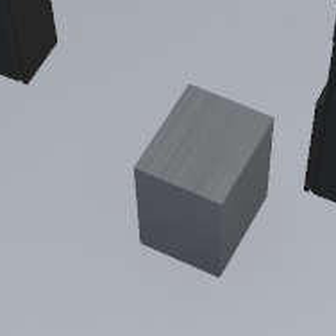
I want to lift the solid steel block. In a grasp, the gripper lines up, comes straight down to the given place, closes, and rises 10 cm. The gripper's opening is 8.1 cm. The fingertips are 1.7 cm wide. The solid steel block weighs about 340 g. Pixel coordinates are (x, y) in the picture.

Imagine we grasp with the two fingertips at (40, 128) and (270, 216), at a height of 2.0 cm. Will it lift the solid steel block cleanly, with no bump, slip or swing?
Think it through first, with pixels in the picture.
Way in: clear.
The fingers overlap it by 2.2 cm from their tips.
Width at the pads: 2.8 cm
Once gripped, the pads press on it head-on.
Weight: about 340 g
Center of mass: (204, 182), 0.2 cm horizontally from the middle of where it's gripped
The pads can hold that.
Answer: Yes.
